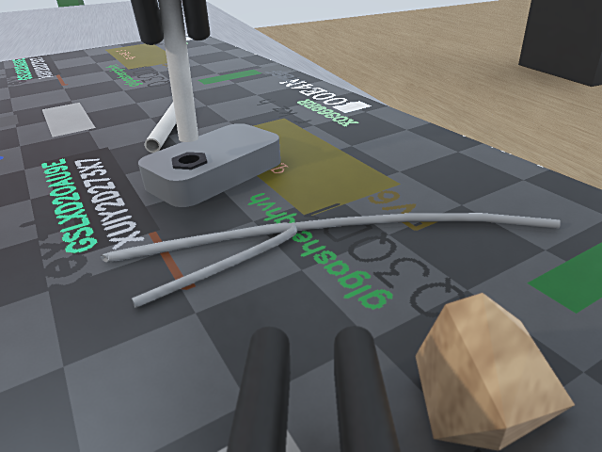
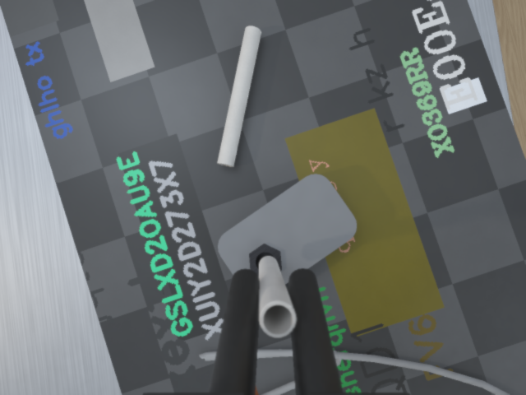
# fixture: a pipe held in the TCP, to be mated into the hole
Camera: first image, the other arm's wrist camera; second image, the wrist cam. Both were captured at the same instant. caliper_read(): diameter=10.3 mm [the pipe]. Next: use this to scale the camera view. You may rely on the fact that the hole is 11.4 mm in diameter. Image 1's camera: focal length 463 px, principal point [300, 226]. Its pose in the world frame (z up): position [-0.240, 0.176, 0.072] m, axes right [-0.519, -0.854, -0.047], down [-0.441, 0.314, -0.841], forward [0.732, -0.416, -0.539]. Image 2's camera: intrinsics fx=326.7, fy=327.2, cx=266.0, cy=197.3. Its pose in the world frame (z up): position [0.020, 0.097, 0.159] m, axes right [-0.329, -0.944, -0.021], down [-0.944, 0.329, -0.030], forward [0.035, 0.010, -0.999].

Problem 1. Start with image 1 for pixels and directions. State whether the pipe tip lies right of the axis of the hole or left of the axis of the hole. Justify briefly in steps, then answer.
Tip at [188, 138], hole at [189, 159]
Gap along the axis ≈ 11.6 mm
Pushed straight in, it lands at [192, 158]
Its miss has a component of 3.5 px right
Scale that way ≈ 1.88 px/mm
Offset = 3.5 / 1.88 = 1.9 mm
So: Right
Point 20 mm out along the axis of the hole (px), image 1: [182, 123]
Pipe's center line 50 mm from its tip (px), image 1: [175, 38]
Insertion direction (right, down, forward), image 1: [0.05, 0.84, 0.54]
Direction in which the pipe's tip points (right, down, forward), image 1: [0.00, 0.85, 0.53]
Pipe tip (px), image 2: [268, 265]
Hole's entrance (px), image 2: [265, 262]
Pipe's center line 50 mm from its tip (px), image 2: [272, 287]
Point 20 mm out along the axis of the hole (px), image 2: [264, 268]
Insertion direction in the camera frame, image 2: [0.02, 0.03, 1.00]
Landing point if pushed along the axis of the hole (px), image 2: [268, 261]

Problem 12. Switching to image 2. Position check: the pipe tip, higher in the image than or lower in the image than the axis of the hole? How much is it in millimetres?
Higher, 0.1 mm
